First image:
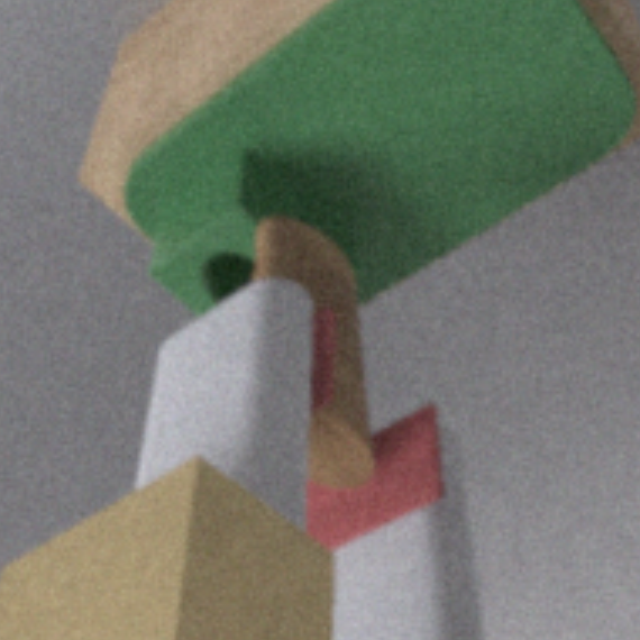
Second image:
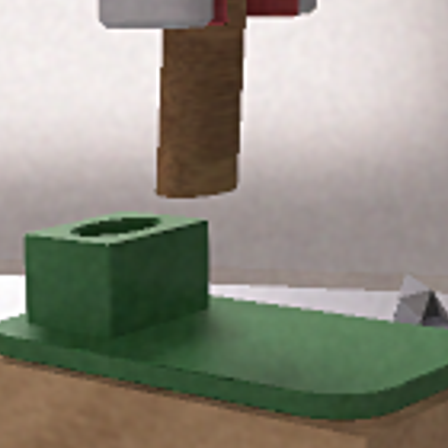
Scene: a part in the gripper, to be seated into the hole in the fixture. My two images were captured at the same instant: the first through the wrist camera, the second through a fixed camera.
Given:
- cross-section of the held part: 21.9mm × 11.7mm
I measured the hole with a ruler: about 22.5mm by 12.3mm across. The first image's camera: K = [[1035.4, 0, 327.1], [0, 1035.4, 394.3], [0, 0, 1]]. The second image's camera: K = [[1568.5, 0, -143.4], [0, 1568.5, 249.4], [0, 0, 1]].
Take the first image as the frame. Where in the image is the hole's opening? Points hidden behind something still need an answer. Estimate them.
(255, 297)
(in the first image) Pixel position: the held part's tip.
(307, 263)
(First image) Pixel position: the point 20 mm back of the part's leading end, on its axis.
(310, 339)
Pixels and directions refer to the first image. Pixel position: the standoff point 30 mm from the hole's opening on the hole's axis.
(245, 417)
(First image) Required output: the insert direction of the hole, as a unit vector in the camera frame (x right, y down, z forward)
[0.01, -0.71, 0.70]
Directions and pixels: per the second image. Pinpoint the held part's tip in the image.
(197, 189)
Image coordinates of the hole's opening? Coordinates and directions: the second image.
(116, 226)
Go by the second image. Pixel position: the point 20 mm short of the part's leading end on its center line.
(201, 90)
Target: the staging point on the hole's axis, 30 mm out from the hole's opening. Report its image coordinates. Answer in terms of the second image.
(112, 81)
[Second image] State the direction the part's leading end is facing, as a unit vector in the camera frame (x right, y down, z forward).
[0.00, 0.97, 0.23]
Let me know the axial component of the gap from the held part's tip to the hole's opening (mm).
8
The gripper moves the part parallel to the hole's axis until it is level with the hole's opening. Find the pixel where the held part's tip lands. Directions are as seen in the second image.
(197, 230)
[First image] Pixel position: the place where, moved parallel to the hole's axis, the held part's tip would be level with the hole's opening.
(308, 234)
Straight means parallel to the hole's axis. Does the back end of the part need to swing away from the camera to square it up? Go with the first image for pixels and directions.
Yes
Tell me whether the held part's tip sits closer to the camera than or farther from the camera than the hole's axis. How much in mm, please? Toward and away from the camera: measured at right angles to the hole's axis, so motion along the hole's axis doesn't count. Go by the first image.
15 mm closer
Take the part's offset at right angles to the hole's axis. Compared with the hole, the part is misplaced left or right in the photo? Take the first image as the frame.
Right
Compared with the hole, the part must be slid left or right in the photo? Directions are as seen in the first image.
Left
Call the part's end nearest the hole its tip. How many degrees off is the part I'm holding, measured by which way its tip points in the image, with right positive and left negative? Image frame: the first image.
-2°
